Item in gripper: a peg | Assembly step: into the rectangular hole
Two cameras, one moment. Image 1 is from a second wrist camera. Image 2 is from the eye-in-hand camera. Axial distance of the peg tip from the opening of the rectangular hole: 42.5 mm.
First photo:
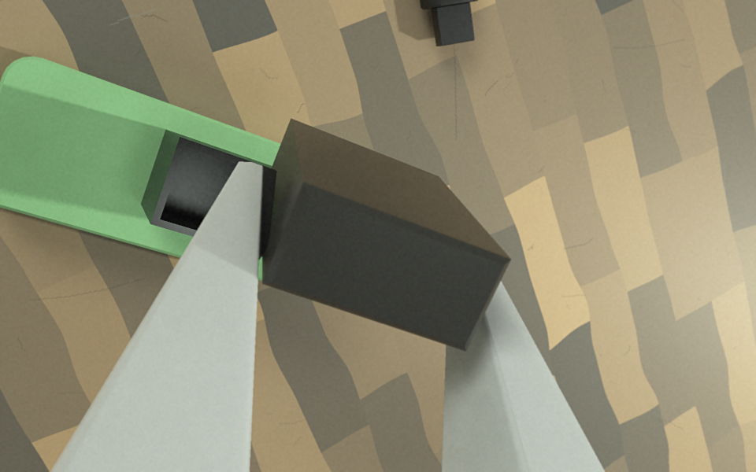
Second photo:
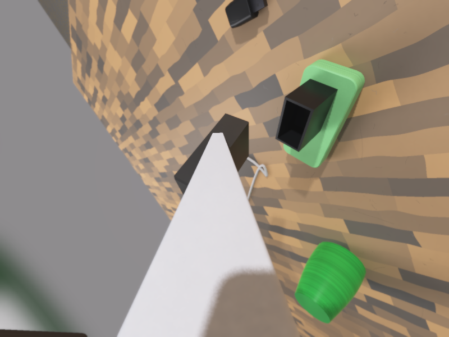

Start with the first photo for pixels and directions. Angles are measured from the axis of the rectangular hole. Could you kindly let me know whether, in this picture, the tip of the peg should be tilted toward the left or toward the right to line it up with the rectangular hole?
The tip should be tilted toward the left.

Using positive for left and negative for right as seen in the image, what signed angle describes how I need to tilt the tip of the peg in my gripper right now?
12°

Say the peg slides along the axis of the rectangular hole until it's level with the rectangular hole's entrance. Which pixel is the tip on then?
[296, 162]

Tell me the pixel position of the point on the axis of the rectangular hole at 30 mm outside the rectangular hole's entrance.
[268, 225]

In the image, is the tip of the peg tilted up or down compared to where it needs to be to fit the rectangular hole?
up

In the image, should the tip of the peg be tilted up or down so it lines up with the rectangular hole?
down

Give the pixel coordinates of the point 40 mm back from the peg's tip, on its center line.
[380, 249]

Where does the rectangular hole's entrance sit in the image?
[241, 204]

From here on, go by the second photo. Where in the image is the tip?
[238, 135]

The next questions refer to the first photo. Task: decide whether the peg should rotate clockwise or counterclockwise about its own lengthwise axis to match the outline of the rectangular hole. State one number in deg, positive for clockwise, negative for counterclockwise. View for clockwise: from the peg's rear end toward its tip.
0

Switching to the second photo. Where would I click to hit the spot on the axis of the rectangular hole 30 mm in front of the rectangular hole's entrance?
[267, 147]

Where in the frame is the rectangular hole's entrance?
[292, 126]

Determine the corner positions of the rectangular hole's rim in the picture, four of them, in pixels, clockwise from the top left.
[286, 99], [310, 111], [297, 149], [277, 138]

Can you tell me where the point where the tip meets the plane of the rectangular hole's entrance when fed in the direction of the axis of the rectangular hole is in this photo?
[278, 106]

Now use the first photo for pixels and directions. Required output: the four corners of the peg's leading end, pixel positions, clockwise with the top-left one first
[293, 123], [431, 177], [404, 236], [268, 187]

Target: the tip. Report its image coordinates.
[351, 182]

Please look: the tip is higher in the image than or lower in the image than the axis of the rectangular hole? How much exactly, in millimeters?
higher, 10.0 mm

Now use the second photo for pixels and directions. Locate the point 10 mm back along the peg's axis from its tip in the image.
[230, 146]

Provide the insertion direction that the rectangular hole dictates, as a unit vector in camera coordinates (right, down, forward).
[0.69, -0.55, 0.47]
